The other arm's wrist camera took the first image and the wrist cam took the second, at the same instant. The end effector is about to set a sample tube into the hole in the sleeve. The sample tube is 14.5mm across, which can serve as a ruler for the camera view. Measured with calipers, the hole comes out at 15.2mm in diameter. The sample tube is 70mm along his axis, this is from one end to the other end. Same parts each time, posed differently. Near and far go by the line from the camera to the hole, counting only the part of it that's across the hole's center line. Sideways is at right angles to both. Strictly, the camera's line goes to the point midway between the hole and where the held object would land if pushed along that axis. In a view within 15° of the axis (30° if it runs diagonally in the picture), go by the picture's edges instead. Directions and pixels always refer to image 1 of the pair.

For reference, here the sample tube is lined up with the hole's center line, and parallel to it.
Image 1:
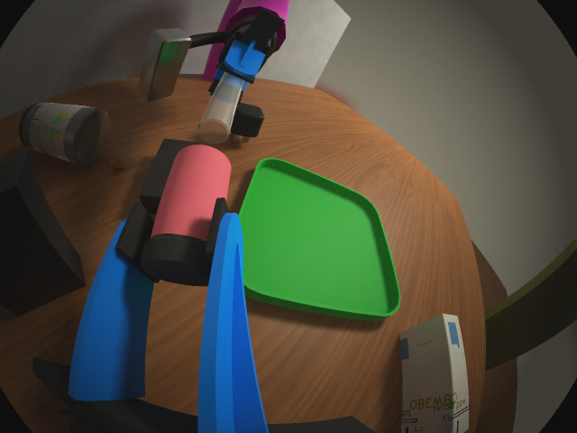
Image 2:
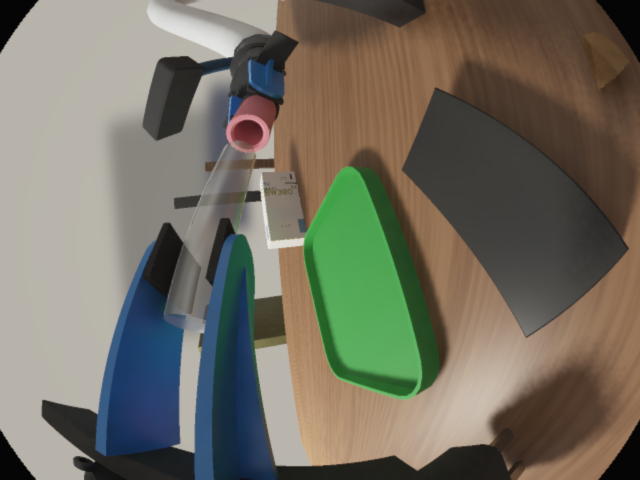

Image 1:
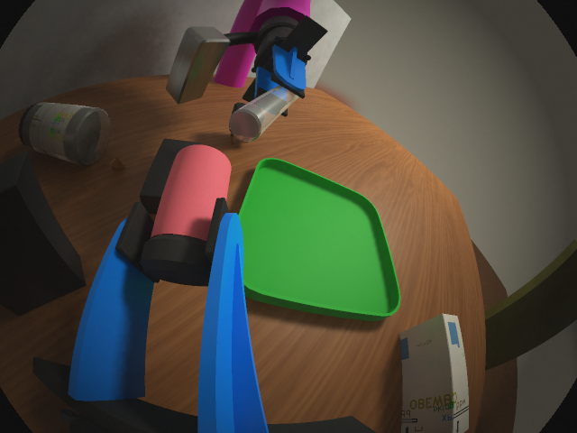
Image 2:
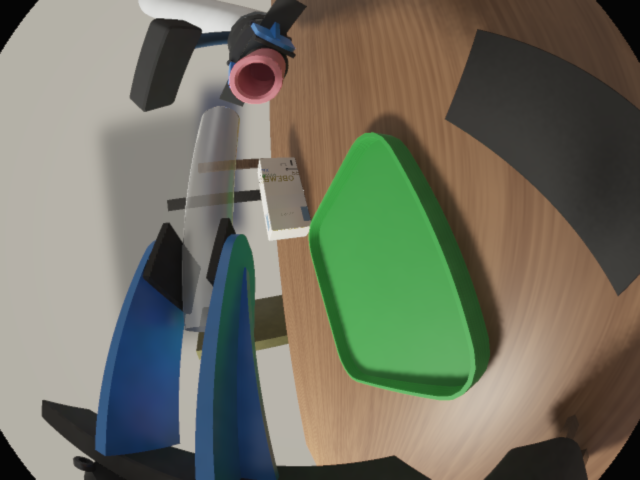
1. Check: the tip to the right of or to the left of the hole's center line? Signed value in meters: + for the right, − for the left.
0.012
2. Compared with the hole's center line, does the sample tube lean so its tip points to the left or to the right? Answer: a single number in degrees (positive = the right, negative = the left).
-22
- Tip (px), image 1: (243,126)
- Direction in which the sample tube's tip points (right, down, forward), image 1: [-0.28, 0.70, -0.65]
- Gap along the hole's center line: 0.016 m

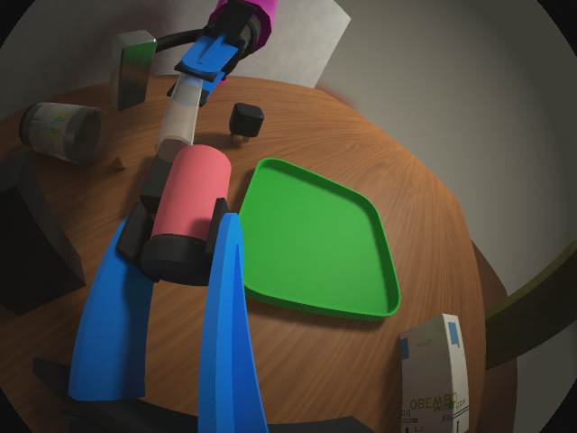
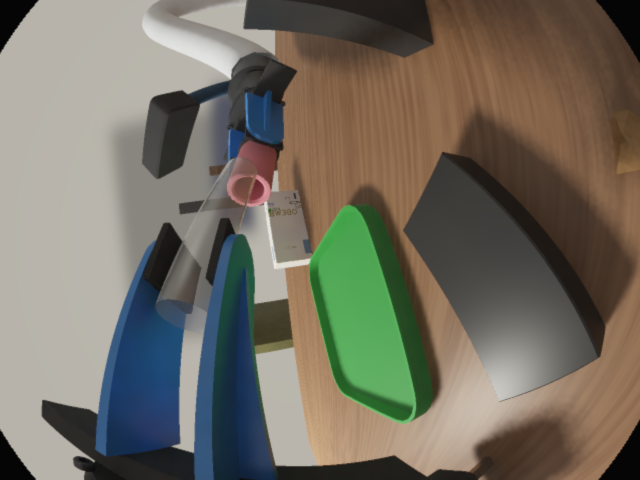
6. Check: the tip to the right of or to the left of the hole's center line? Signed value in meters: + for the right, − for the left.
-0.013
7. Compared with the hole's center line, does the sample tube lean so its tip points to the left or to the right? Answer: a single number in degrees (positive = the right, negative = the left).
10
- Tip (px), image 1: (173,151)
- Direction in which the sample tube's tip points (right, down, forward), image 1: [0.19, 0.90, -0.39]
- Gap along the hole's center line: 0.002 m

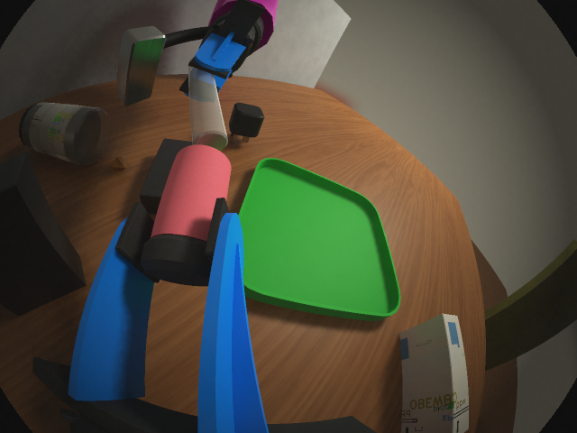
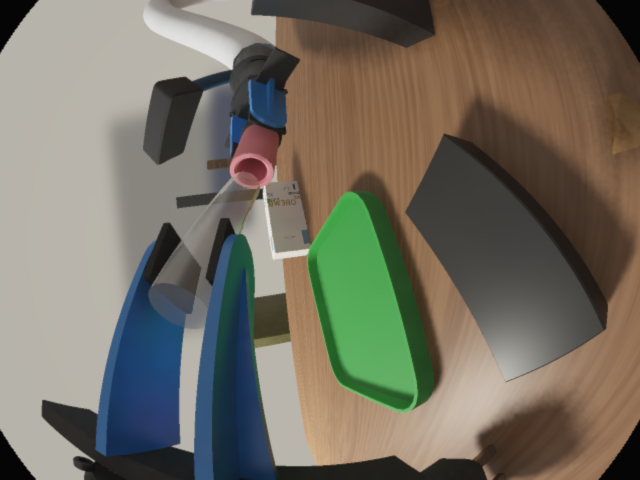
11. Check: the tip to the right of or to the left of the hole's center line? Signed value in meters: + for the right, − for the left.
0.001
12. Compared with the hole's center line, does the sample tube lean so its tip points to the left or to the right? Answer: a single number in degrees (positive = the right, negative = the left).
20
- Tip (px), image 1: (210,145)
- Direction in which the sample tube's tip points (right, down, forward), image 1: [0.32, 0.91, -0.27]
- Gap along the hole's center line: 0.010 m

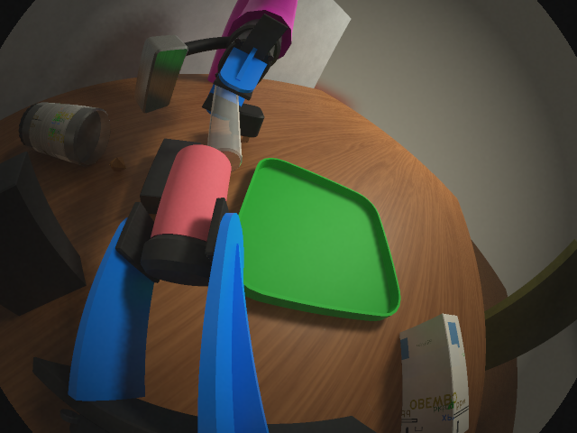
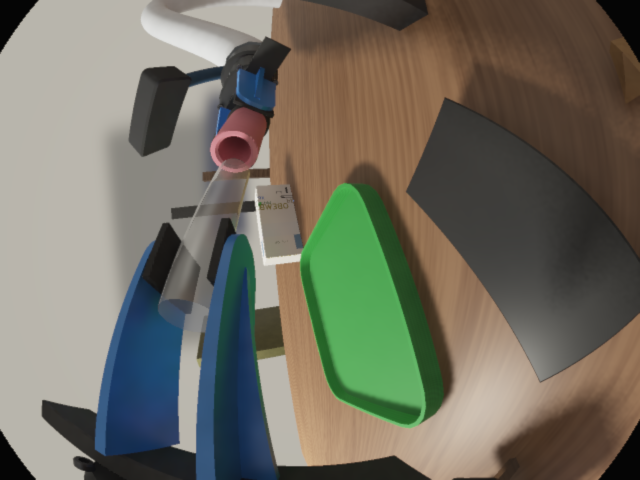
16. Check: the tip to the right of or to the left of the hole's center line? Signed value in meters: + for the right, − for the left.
0.008
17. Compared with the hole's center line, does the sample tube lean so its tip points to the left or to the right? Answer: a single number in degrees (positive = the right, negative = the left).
9
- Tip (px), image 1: (224,162)
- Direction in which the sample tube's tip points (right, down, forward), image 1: [0.18, 0.88, -0.43]
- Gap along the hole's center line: 0.004 m

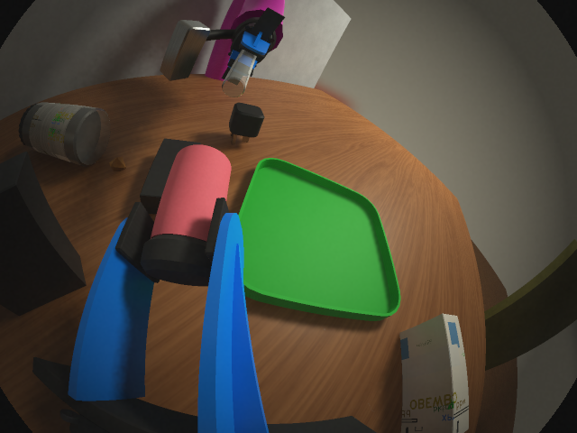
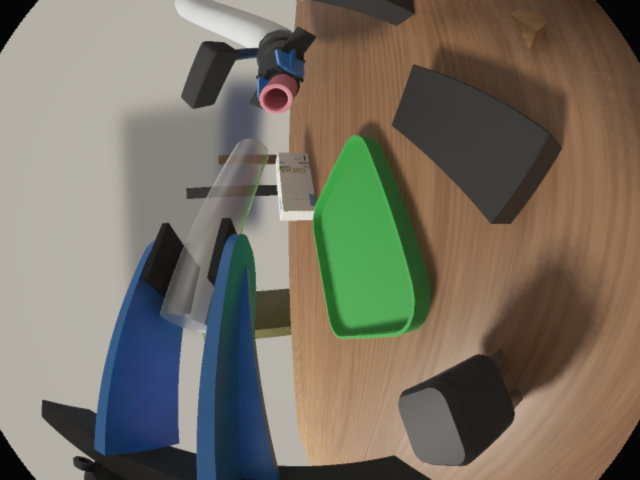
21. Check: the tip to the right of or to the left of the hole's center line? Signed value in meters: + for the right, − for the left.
0.002
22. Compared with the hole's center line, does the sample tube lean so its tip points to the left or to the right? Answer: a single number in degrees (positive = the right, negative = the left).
-1
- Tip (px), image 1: (233,88)
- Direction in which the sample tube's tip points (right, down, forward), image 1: [0.00, 0.89, -0.45]
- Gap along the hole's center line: 0.066 m
